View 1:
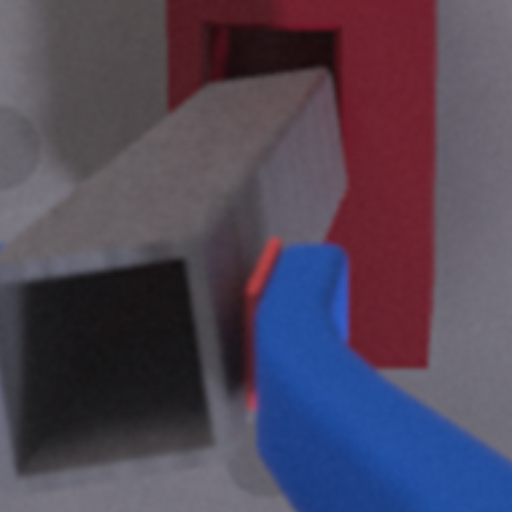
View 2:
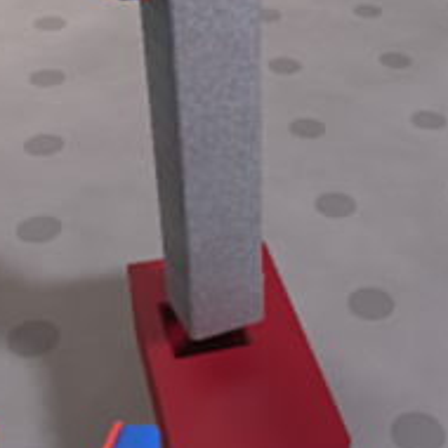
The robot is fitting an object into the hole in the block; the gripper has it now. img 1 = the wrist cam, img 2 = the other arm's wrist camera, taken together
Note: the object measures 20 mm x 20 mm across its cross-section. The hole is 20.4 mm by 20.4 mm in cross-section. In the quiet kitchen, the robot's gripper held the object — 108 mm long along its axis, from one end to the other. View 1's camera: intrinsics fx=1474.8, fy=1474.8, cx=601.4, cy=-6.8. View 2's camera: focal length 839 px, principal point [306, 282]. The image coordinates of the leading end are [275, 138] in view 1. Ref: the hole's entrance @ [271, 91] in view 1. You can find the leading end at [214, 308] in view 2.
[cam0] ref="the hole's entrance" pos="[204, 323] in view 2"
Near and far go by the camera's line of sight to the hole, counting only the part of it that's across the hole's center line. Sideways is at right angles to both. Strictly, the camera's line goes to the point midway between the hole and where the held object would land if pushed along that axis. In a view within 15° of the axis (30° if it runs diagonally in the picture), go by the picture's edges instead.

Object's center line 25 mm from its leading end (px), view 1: [250, 170]
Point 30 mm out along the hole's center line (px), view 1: [241, 140]
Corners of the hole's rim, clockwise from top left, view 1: [207, 29], [334, 31], [334, 151], [209, 150]
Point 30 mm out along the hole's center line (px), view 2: [200, 240]
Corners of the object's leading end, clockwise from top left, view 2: [166, 296], [234, 277], [264, 319], [192, 341]
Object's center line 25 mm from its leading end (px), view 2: [210, 229]
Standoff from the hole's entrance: 10.3 mm
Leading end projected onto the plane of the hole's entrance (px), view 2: [215, 334]
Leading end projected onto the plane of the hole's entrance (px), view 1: [284, 121]
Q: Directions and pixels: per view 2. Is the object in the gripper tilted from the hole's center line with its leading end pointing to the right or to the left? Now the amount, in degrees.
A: 0.8° right
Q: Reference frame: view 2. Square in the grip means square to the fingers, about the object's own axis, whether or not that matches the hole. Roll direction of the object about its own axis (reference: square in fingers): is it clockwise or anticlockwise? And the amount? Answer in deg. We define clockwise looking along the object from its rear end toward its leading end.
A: 8.8° anticlockwise
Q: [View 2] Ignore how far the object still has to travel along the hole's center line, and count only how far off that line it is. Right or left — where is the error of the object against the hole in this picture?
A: Right
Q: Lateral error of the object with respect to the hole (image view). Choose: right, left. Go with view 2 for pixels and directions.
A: Right
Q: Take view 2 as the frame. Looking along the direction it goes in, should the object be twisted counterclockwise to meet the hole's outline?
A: No.
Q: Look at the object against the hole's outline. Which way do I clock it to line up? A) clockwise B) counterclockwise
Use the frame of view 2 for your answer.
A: A
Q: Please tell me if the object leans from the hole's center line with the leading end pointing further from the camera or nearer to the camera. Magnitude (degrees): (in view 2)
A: 5.1° nearer
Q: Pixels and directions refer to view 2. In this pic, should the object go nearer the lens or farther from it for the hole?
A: Farther
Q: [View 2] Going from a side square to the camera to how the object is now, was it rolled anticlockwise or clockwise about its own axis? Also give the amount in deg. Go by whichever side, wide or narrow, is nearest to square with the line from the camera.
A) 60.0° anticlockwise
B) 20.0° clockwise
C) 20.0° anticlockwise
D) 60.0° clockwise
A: C
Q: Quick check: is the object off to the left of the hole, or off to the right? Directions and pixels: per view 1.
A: It's off to the right.
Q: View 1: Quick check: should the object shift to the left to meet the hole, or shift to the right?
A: It should shift to the left.
